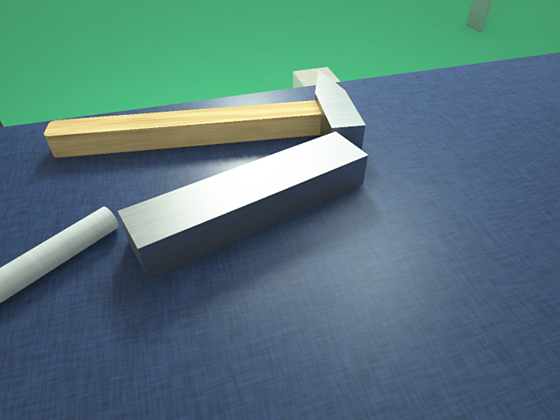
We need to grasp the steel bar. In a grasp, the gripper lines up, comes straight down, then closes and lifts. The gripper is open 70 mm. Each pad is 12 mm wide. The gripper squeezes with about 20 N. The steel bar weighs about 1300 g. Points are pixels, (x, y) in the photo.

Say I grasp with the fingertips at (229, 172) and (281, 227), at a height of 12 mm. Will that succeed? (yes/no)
yes
